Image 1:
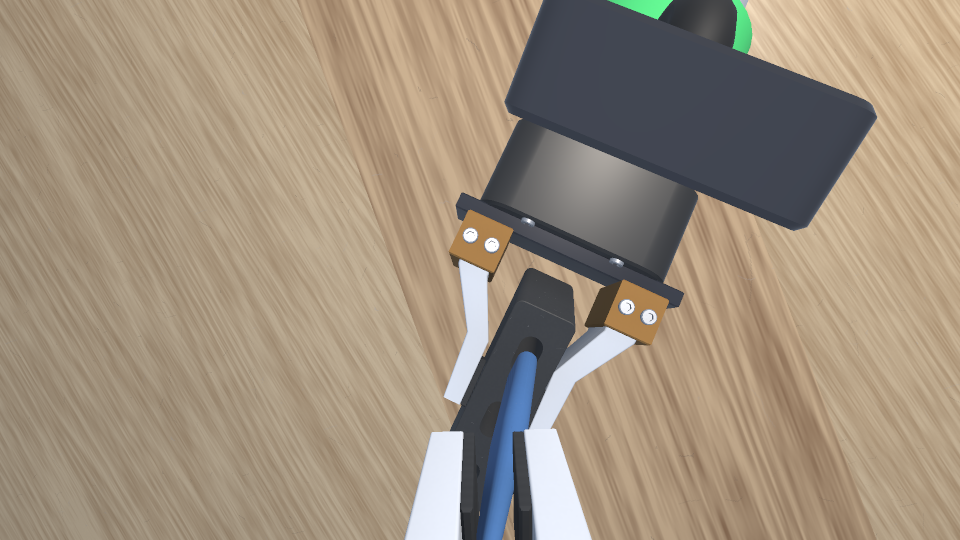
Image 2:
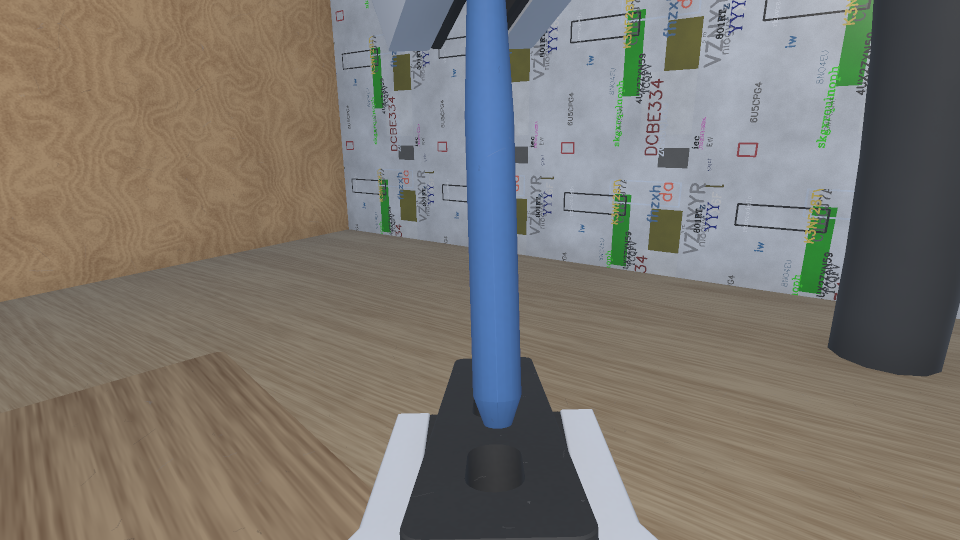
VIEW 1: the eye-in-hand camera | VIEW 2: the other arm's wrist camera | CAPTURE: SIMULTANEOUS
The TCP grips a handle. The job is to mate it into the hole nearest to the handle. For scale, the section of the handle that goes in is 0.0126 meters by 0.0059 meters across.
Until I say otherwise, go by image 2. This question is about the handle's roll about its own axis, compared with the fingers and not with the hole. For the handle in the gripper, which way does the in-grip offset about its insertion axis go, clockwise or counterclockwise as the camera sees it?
clockwise
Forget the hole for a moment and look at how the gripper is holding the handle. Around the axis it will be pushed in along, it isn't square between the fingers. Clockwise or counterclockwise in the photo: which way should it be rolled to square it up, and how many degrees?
counterclockwise, 25.2 degrees
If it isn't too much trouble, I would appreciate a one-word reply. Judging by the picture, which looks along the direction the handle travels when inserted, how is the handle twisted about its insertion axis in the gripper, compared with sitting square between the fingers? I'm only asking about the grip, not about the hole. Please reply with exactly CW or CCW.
CW
